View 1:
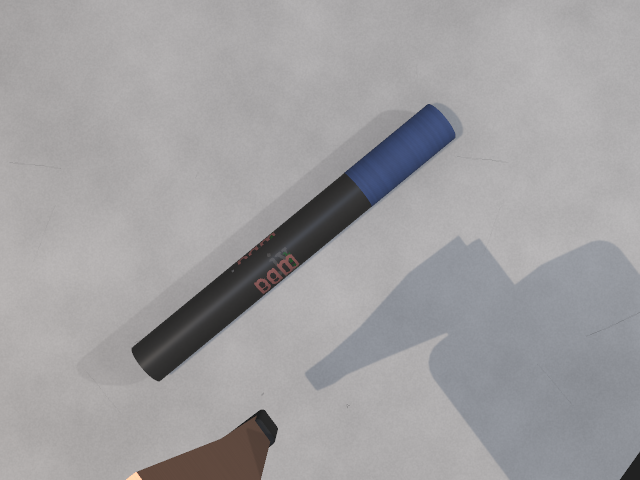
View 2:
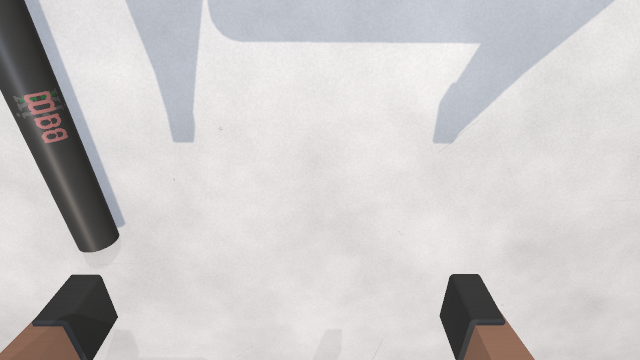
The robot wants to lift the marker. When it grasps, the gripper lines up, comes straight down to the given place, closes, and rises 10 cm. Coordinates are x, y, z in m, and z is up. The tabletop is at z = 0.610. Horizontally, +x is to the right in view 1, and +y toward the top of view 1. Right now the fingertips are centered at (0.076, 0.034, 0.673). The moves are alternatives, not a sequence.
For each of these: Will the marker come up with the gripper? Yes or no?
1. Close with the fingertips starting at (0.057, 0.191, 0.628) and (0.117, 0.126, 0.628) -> No
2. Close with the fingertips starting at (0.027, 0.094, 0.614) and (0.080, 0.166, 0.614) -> No
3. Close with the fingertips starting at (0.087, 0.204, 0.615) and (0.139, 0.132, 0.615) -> Yes
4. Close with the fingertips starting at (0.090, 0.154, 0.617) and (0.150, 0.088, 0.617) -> No
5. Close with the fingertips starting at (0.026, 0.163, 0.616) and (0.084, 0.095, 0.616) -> Yes
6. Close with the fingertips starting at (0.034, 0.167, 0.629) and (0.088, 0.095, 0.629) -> No
